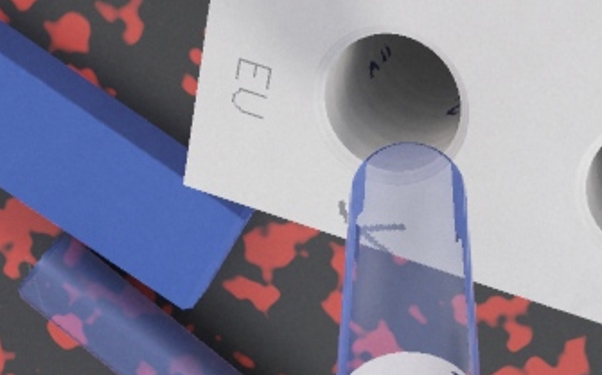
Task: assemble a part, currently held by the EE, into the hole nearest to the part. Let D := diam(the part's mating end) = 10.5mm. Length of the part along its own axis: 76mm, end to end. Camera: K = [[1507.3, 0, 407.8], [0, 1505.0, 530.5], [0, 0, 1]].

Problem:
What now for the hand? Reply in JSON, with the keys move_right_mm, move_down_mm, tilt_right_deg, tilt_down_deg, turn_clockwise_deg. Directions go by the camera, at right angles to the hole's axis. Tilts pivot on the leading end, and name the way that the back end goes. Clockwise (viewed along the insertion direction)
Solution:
{"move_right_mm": -4.3, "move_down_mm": -4.1, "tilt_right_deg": -14, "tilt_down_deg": -1, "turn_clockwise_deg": 0}

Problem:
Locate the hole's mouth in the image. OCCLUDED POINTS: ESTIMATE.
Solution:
(389, 107)

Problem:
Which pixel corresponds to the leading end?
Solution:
(408, 193)

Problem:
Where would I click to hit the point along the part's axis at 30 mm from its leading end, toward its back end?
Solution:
(408, 361)

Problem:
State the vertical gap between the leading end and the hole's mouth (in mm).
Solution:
10 mm

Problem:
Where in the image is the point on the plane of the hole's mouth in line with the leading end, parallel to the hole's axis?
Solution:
(433, 153)
